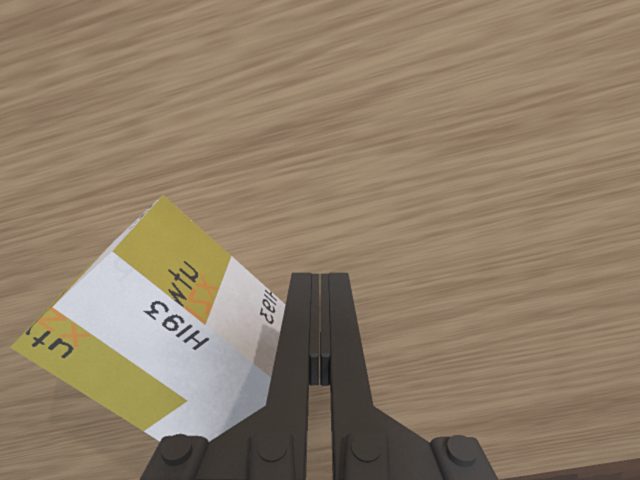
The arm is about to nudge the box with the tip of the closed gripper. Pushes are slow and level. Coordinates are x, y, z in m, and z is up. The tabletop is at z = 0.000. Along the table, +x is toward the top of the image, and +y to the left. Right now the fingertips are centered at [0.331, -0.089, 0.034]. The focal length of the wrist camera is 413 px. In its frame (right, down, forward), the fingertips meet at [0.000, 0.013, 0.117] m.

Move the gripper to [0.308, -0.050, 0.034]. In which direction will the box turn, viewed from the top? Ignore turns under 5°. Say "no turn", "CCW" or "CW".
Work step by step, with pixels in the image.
The push goes from [320, 286] to [194, 346].
In the image, it goes mostly left.
The center of mass is at [176, 329]. Projected to the push's height, it's at [161, 360].
The push's line passes through the center of mass.
Pushing left, through the center of mass, slides it with almost no turn.
Answer: no turn

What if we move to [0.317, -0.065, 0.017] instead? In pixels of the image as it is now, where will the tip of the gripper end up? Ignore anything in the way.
[248, 290]

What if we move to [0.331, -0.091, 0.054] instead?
[326, 334]
